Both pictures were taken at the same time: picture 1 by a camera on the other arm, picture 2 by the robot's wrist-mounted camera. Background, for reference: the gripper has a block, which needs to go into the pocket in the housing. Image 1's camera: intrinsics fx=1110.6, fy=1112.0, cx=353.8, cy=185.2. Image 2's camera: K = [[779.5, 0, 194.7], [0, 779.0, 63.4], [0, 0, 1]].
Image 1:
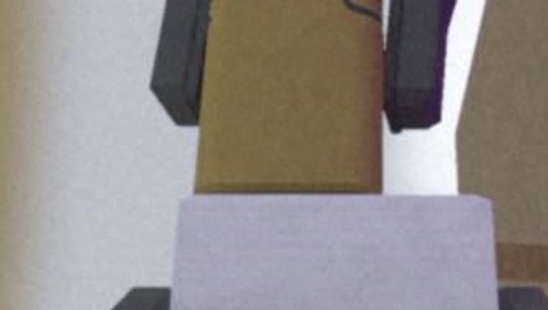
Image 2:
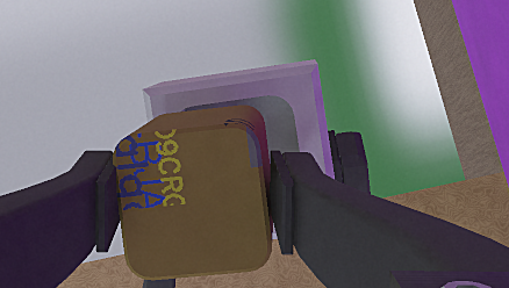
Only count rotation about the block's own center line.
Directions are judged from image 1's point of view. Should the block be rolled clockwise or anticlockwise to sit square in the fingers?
Anticlockwise
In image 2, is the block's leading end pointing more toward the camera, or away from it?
Away
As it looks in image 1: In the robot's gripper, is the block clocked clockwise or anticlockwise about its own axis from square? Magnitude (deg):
7.4 deg clockwise
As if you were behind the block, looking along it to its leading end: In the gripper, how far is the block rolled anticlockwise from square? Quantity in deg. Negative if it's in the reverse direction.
+7.4
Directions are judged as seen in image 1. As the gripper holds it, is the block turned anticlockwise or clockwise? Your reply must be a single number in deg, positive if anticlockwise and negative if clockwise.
-7.4
